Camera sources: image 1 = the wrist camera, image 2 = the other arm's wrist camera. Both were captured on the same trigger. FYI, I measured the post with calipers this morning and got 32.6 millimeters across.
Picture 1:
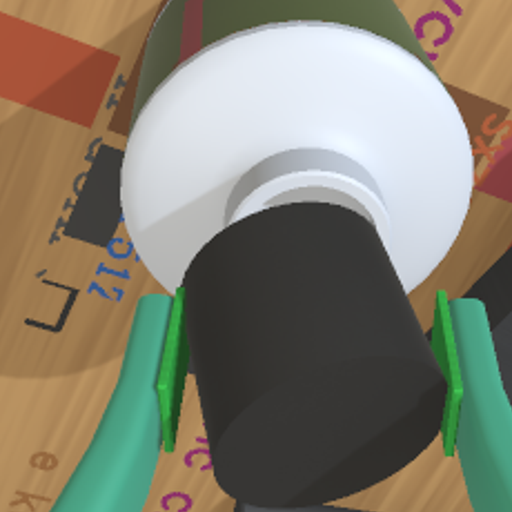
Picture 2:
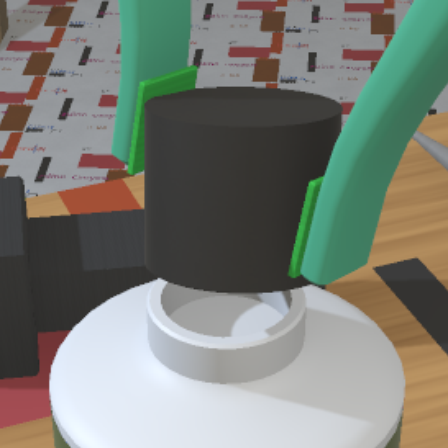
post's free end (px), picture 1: (309, 246)
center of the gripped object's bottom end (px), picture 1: (283, 277)
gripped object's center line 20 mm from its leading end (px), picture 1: (315, 374)
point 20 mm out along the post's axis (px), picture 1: (321, 315)
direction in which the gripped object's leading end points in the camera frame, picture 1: [-0.27, -0.56, 0.79]
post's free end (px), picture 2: (226, 297)
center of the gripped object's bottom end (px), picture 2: (238, 262)
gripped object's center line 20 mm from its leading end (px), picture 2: (241, 162)
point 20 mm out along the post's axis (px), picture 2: (226, 214)
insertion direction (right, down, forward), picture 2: [0.03, 0.79, 0.61]
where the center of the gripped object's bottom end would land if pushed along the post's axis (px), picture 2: (238, 315)
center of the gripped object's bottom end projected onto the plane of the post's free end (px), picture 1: (278, 236)
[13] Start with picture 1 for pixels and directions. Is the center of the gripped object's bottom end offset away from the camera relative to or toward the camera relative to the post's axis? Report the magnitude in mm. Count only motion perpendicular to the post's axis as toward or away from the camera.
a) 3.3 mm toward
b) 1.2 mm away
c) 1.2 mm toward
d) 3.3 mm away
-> a
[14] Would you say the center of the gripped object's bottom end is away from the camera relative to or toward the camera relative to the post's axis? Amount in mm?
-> 3.3 mm toward
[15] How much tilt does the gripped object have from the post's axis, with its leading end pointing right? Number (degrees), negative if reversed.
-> -9
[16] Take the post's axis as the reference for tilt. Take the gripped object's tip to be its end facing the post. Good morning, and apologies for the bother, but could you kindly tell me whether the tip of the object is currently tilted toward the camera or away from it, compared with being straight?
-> Toward
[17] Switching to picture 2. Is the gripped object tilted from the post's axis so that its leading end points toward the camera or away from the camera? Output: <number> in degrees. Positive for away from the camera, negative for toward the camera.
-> -16
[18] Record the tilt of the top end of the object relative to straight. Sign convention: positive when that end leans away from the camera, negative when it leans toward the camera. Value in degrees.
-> 16°
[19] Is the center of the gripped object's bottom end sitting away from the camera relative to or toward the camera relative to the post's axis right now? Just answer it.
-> toward
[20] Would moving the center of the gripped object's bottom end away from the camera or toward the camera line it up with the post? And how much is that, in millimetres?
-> 5.9 mm away
